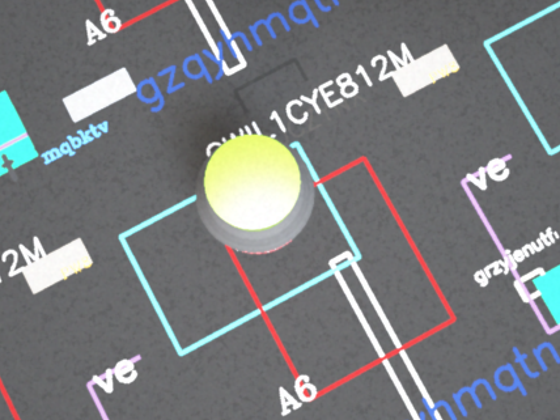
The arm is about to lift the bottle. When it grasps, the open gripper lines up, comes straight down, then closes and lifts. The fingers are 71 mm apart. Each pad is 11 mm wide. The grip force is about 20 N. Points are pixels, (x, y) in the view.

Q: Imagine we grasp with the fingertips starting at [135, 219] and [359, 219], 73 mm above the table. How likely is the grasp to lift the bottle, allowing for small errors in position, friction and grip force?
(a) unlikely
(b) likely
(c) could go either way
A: c
